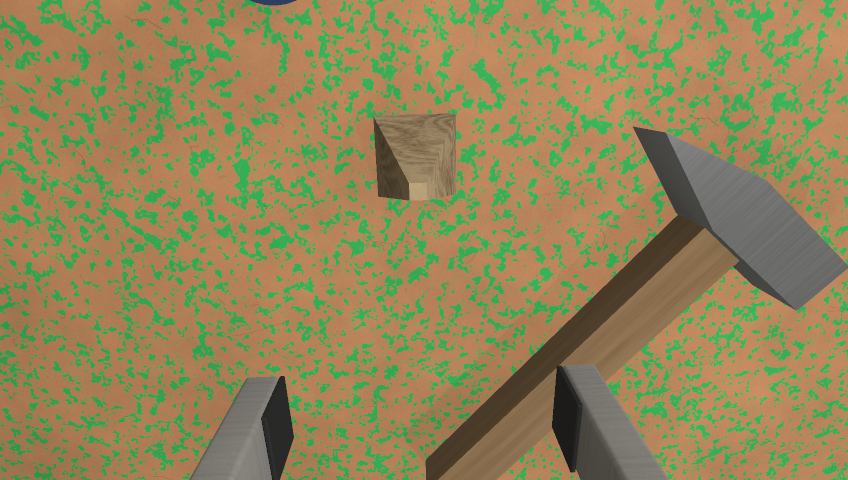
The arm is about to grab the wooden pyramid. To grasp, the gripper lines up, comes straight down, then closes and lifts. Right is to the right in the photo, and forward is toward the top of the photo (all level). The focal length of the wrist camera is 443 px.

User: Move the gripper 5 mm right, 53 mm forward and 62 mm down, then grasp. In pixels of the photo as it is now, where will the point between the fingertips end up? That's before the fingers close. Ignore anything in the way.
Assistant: (431, 176)

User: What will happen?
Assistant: It's held firmly, and lifts cleanly.
